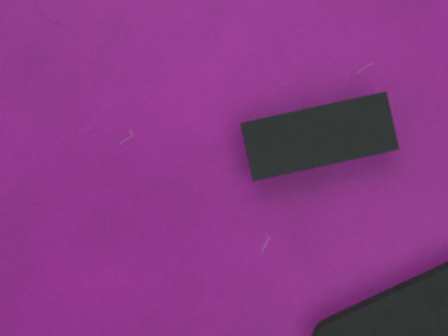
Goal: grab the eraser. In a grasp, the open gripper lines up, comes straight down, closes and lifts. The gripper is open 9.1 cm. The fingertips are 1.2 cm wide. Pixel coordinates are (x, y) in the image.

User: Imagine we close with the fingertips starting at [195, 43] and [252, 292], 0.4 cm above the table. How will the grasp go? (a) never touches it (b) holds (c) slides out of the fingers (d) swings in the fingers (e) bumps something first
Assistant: a
